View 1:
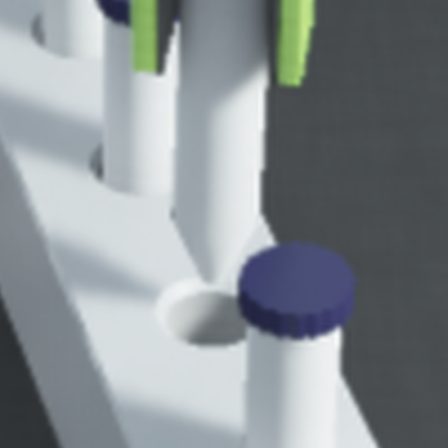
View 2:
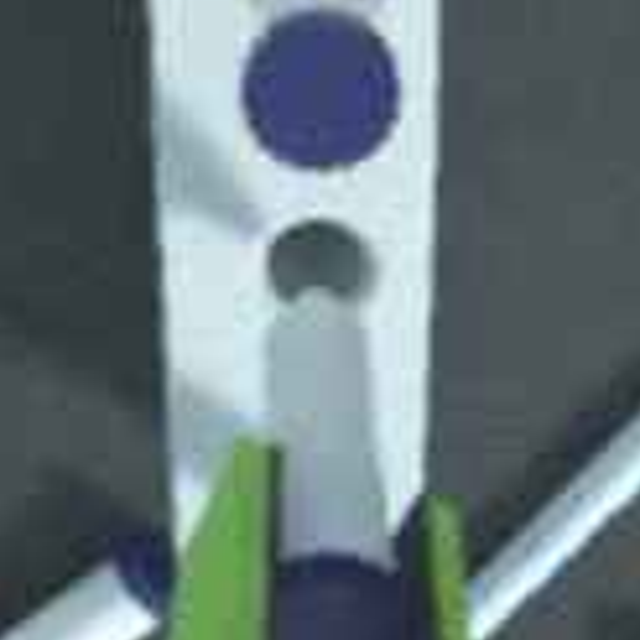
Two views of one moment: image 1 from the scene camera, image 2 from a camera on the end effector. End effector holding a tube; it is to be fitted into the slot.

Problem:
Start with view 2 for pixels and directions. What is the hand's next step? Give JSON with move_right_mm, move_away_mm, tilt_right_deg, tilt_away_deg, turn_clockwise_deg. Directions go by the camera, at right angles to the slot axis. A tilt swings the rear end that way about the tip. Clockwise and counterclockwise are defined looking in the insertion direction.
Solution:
{"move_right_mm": 0.2, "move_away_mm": -0.4, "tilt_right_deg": 0, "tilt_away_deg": 0, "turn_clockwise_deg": 0}
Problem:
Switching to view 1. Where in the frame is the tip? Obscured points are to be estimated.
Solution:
(211, 278)
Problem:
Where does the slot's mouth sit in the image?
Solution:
(210, 311)
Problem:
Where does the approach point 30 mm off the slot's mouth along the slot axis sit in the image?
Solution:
(215, 168)
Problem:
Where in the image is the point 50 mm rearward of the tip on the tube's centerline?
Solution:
(223, 30)
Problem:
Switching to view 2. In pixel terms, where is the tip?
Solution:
(315, 300)
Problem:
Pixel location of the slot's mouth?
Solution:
(316, 271)
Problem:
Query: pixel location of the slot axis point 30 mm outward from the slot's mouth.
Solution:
(319, 383)
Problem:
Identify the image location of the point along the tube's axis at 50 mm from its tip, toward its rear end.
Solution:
(324, 519)
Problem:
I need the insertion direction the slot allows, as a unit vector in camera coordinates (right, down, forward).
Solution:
[0.03, -0.45, 0.89]
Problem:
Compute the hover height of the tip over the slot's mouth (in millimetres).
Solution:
8 mm
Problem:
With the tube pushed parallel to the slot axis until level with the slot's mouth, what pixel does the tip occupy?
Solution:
(314, 273)
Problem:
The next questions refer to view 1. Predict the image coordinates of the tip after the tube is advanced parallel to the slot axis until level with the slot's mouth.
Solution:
(210, 313)
